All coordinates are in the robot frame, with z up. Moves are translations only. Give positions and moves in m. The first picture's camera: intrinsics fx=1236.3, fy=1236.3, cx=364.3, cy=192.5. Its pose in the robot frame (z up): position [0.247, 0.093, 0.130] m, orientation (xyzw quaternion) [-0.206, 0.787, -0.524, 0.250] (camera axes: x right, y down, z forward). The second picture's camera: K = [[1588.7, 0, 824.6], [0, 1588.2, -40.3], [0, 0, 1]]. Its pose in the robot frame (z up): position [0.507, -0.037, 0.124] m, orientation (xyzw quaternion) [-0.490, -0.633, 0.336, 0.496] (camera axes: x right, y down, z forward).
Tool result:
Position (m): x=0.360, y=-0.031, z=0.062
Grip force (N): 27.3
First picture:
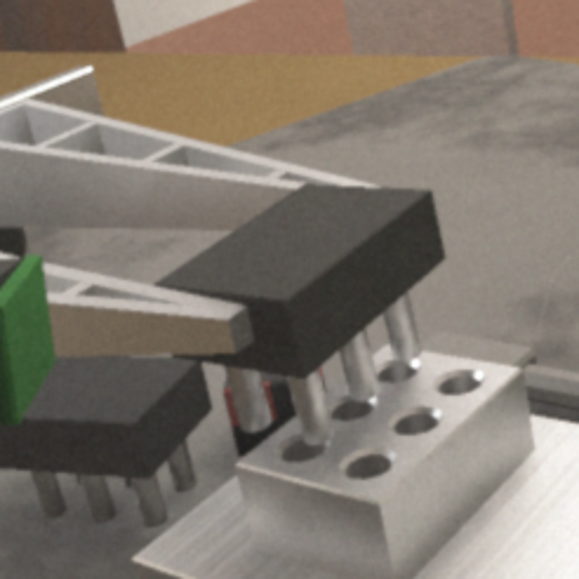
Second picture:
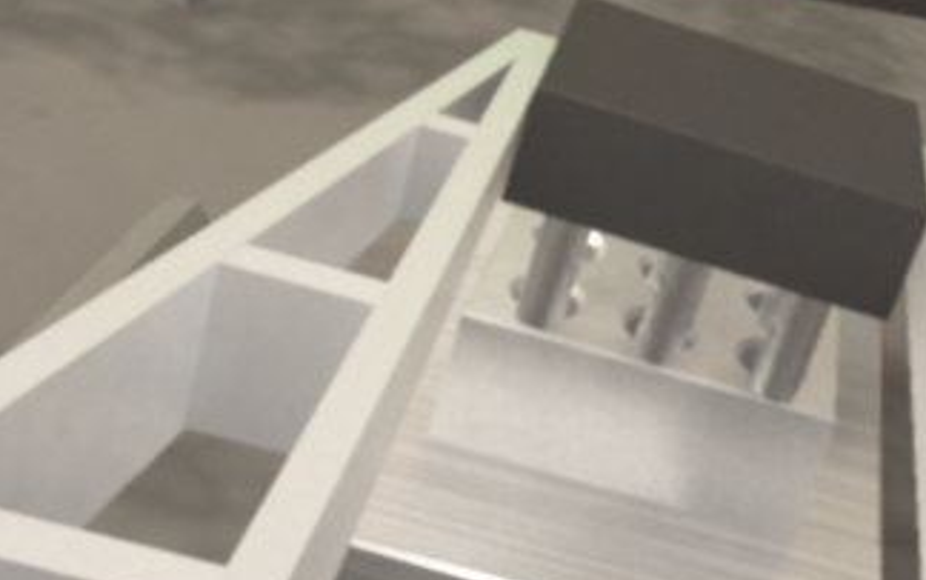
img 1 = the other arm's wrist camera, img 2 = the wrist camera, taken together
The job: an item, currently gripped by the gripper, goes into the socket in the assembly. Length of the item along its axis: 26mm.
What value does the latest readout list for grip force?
27.3 N

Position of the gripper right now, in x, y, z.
x=0.360, y=-0.031, z=0.062

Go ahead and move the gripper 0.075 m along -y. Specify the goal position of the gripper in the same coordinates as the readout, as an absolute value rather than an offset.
x=0.360, y=-0.106, z=0.062

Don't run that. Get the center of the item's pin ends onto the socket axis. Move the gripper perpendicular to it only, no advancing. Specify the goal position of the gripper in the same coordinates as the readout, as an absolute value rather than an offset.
x=0.351, y=-0.031, z=0.062
